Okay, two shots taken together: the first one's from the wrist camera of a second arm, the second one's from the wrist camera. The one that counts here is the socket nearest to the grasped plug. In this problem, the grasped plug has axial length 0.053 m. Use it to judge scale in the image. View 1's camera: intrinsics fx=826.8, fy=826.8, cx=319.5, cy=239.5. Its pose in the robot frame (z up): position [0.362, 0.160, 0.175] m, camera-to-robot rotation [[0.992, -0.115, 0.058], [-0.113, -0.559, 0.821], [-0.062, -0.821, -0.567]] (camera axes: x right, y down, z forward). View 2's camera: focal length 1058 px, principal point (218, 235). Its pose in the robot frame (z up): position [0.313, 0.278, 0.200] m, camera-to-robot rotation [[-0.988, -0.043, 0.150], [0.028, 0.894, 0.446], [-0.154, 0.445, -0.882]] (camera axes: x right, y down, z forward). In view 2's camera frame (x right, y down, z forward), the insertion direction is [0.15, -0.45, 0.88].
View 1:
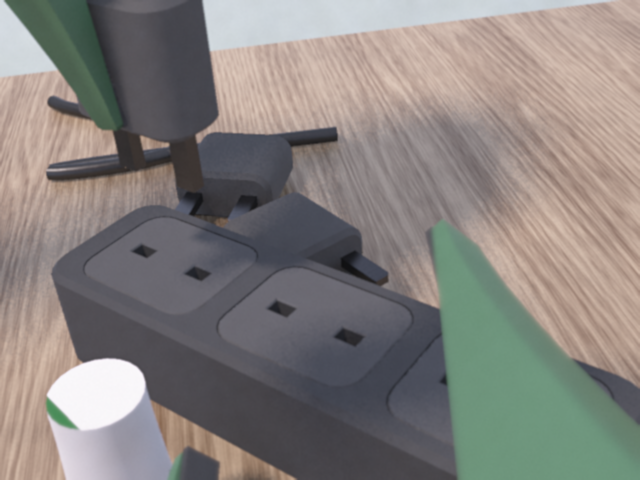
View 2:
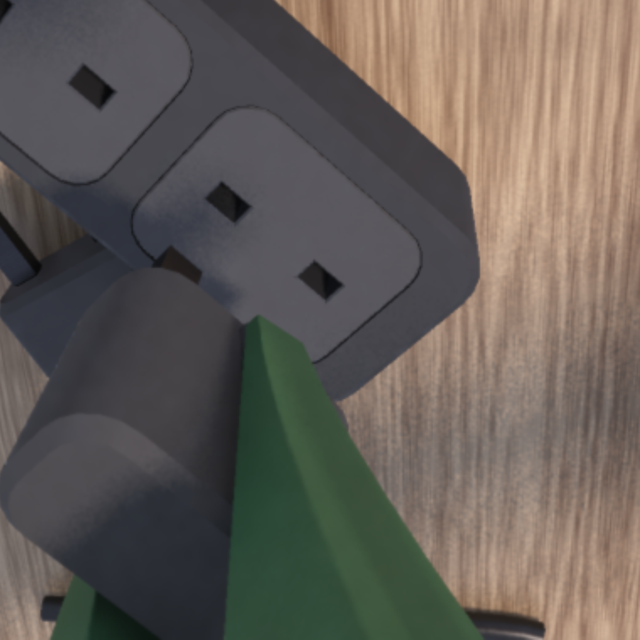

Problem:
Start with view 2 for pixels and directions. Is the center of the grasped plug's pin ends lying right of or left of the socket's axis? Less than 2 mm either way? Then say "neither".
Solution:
Left

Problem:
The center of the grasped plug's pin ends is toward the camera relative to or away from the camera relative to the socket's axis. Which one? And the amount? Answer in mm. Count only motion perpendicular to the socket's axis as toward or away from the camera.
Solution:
Toward, 3.2 mm

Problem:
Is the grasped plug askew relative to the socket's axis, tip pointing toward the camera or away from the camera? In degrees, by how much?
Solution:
0°
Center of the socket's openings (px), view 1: (170, 261)
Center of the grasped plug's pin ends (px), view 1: (161, 177)
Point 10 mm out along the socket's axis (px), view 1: (164, 233)
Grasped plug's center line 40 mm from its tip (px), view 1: (133, 36)
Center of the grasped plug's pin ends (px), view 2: (233, 311)
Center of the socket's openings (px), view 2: (274, 243)
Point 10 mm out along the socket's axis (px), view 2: (267, 270)
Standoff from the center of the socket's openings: 30.7 mm
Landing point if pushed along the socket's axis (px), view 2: (258, 222)
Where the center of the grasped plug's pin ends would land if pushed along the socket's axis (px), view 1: (179, 267)

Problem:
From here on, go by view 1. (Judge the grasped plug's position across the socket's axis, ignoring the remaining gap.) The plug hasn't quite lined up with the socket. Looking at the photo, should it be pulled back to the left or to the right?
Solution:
It should be pulled back to the left.

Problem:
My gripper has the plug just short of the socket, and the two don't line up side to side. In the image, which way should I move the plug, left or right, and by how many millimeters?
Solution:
Left, 2.2 mm
